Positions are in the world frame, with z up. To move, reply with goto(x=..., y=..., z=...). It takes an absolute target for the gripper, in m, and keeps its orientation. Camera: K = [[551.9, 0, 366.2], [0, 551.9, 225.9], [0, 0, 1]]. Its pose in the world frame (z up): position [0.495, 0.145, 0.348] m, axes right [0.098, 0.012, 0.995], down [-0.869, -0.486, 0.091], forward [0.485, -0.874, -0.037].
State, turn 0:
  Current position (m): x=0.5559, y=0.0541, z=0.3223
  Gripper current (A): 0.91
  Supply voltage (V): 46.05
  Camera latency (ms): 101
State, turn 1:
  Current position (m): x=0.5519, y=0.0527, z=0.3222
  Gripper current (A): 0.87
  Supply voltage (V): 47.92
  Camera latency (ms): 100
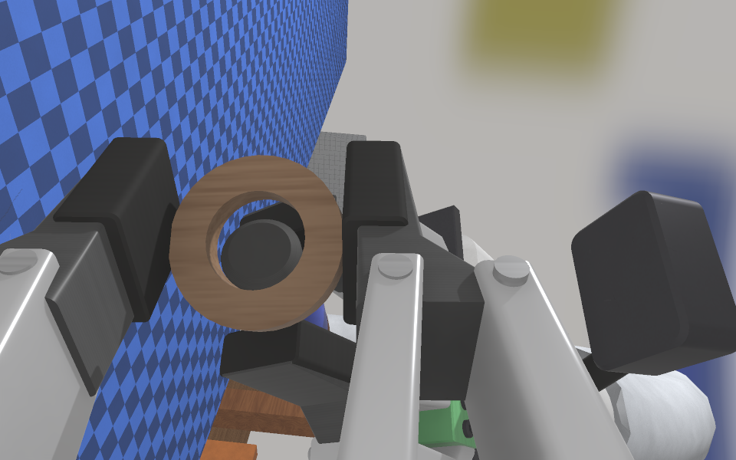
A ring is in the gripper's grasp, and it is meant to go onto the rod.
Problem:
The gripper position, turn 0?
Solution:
x=0.5559, y=0.0541, z=0.3223

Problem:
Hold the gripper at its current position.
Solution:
goto(x=0.5519, y=0.0527, z=0.3222)

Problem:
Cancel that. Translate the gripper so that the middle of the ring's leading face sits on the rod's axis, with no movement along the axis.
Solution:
goto(x=0.5533, y=0.0527, z=0.3202)
